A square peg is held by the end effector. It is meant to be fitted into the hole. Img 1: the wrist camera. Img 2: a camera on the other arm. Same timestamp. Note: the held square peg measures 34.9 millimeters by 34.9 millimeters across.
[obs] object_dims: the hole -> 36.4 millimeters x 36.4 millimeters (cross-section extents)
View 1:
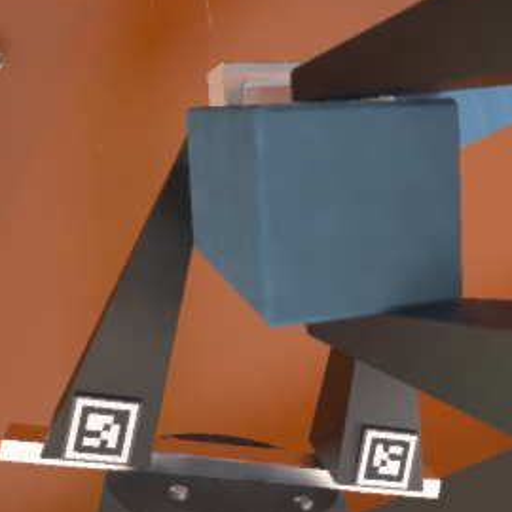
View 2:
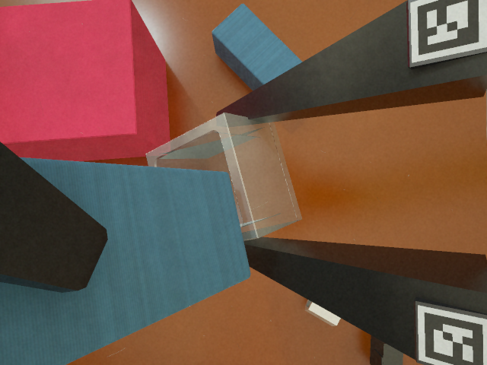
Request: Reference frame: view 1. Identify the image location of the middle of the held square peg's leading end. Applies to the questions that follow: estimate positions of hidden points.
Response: [259, 174]
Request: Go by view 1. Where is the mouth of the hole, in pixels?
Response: [314, 148]
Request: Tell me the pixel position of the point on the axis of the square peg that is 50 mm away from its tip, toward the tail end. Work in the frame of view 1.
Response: [324, 195]
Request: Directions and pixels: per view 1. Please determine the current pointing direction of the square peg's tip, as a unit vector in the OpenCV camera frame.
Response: [-0.36, -0.08, 0.93]
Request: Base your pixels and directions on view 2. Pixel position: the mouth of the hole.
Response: [194, 190]
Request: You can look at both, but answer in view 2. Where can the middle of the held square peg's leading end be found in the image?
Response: [202, 232]
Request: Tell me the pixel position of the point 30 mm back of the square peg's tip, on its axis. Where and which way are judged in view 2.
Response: [127, 246]
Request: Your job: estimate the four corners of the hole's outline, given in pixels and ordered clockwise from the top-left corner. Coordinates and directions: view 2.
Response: [154, 160], [217, 129], [243, 227], [174, 243]
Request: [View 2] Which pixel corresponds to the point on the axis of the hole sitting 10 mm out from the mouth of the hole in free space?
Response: [175, 193]
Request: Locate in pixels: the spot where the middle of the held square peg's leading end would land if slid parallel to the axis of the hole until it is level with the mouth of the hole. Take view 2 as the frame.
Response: [215, 228]
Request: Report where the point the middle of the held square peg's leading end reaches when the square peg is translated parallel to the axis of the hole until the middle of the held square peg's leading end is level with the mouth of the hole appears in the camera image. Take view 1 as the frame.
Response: [255, 173]
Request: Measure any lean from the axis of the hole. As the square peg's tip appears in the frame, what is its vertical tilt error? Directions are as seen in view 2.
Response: Tip tilted down
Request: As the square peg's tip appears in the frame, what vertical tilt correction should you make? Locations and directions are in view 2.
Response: Tip tilted up
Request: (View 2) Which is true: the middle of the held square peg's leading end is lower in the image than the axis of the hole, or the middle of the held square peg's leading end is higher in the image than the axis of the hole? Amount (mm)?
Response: lower, 16 mm
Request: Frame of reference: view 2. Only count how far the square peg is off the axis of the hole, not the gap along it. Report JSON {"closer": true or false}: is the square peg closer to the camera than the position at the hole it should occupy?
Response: {"closer": true}
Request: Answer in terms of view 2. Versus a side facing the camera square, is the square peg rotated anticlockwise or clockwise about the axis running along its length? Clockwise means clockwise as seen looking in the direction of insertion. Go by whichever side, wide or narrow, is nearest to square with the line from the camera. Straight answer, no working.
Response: anticlockwise
